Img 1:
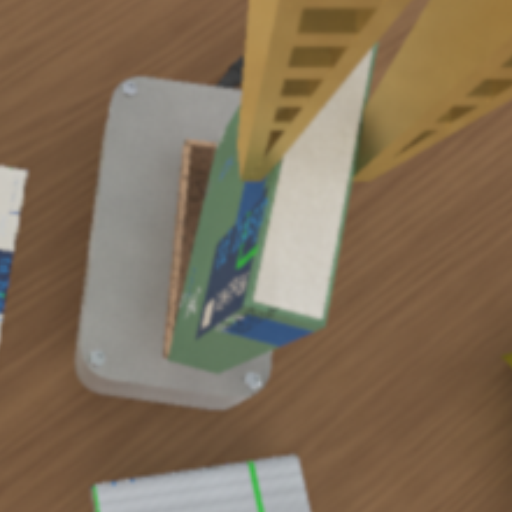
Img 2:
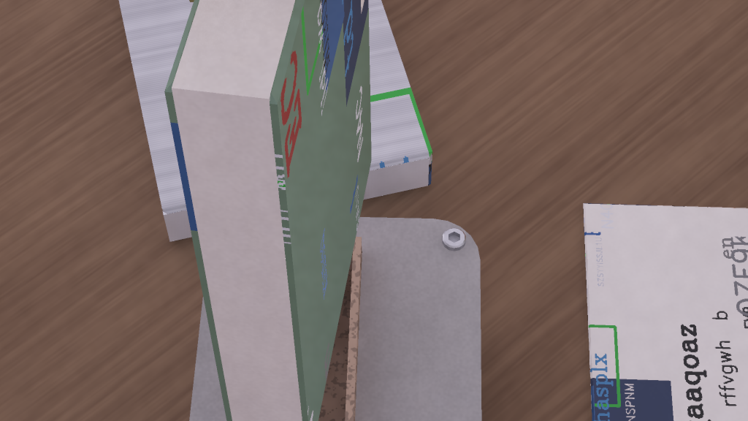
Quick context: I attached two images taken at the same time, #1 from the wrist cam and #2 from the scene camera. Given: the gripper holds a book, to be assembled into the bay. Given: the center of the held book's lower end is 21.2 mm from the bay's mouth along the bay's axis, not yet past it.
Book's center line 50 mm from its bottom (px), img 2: (291, 119)
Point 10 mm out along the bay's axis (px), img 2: (305, 364)
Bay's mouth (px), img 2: (308, 387)
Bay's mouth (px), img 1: (205, 246)
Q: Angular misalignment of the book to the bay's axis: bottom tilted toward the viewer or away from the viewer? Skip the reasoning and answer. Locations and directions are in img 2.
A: Toward
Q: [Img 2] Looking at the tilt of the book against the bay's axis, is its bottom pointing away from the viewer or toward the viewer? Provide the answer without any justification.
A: Toward
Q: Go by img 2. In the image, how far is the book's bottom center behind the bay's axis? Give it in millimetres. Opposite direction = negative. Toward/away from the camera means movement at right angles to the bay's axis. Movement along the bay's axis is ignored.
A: 9
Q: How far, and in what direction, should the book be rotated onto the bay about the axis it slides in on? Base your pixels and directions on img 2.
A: 7 degrees counterclockwise
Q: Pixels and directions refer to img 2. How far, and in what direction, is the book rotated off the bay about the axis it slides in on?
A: 7 degrees clockwise
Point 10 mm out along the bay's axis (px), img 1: (212, 236)
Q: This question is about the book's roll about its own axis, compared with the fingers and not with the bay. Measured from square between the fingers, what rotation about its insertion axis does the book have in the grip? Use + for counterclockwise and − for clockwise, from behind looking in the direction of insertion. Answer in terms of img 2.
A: -16°
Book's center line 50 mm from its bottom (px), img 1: (261, 206)
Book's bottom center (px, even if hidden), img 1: (217, 253)
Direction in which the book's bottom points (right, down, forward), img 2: [0.01, 0.60, 0.80]
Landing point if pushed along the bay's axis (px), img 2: (311, 347)
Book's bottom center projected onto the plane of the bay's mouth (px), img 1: (202, 273)
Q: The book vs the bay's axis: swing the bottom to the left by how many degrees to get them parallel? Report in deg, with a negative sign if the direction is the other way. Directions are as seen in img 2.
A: 0
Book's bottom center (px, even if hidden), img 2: (306, 294)
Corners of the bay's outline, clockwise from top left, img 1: (190, 144), (237, 150), (222, 356), (171, 349)
